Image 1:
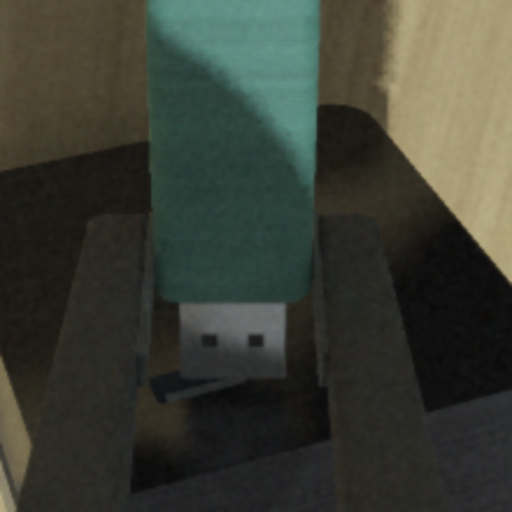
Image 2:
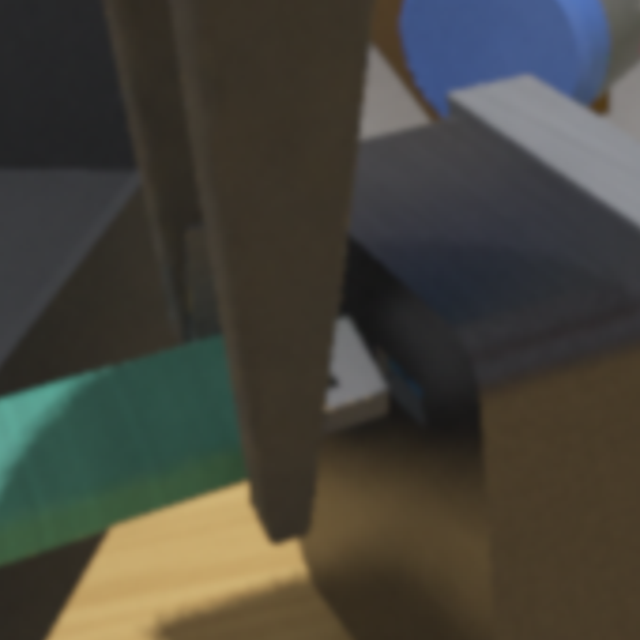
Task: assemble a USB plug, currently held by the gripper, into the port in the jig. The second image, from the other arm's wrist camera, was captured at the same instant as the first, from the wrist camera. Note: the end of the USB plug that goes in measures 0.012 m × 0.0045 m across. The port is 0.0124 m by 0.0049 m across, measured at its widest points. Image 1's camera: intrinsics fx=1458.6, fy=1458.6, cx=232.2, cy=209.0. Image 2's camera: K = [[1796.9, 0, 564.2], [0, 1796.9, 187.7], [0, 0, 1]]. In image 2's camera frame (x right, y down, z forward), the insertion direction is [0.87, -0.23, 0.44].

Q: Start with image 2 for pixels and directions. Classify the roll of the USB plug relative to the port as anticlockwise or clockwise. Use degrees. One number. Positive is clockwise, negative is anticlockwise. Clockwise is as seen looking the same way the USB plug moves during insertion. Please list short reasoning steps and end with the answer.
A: Across its tip, its midline runs from (348, 328) to (389, 401)
Matched to the port, that would run from (349, 342) to (388, 387)
So it's rolled about 20° clockwise
Final answer: +20
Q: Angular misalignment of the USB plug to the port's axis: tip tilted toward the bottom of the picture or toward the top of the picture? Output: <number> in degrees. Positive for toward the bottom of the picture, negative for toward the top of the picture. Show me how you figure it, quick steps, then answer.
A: Tip at (368, 364)
30 mm back along its center line: (110, 445)
If it were straight, that would be at (112, 440)
The difference has a component of 4.7 px toward the bottom of the picture
At about 9.31 px/mm, that's 4.7 / 9.31 = 0.5 mm
Its back end leans asin(0.5 / 30) = 1° that way, so its tip points toward the top of the picture
Final answer: -1
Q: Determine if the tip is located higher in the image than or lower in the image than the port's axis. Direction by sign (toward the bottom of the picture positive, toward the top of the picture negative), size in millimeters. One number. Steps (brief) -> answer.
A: Tip at (368, 364), port at (398, 384)
Gap along the axis ≈ 2.2 mm
Pushed straight in, it lands at (386, 359)
Its miss has a component of 28.0 px toward the top of the picture
Scale that way ≈ 8.74 px/mm
Offset = 28.0 / 8.74 = 3.2 mm
Final answer: -3.2
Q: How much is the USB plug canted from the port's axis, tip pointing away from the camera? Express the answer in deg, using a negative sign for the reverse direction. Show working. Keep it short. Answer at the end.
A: Tip at (368, 364)
30 mm back along its center line: (110, 445)
If it were straight, that would be at (112, 440)
The difference has a component of 3.0 px further from the camera
At about 1.77 px/mm, that's 3.0 / 1.77 = 1.7 mm
Its back end leans asin(1.7 / 30) = 3° that way, so its tip points nearer to the camera
Final answer: -3
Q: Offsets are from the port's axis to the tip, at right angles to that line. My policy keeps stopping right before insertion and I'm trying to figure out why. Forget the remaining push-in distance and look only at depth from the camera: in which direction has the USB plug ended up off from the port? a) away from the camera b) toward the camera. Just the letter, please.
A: a
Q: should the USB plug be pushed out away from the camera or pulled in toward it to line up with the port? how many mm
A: pulled in toward the camera, 1.7 mm
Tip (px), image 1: (232, 367)
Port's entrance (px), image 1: (202, 378)
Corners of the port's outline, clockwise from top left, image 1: (146, 378), (245, 353), (259, 379), (158, 405)
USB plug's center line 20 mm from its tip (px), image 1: (232, 223)
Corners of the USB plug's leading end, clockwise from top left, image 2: (348, 315), (389, 388), (388, 414), (348, 341)
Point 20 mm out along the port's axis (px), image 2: (232, 435)
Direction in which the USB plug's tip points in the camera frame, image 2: [0.88, -0.25, 0.39]
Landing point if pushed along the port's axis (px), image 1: (233, 381)
